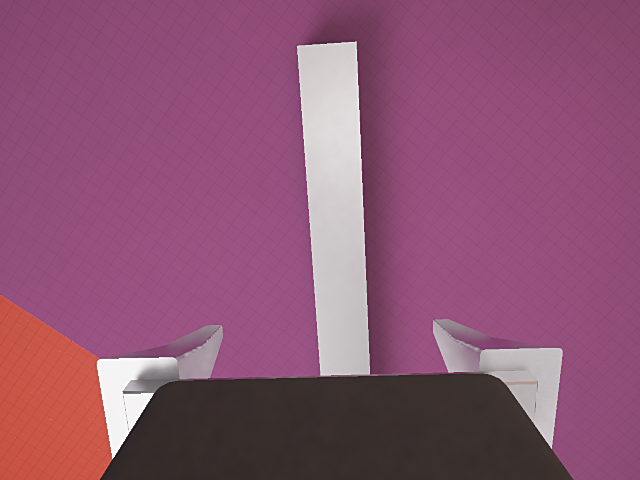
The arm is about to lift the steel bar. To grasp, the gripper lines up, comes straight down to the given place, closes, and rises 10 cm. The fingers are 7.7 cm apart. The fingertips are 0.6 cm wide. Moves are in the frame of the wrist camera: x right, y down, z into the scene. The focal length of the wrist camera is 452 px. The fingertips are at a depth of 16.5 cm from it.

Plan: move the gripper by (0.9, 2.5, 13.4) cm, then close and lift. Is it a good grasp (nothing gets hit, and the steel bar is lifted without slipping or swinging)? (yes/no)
no
